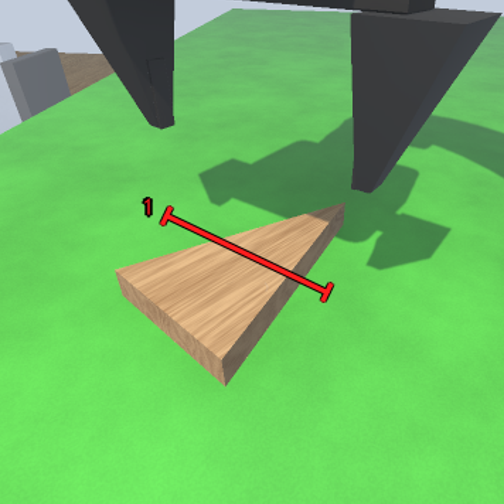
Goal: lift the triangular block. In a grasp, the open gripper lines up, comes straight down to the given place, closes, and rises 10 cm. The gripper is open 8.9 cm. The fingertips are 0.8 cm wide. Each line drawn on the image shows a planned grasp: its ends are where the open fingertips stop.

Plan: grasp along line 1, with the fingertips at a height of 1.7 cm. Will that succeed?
No.
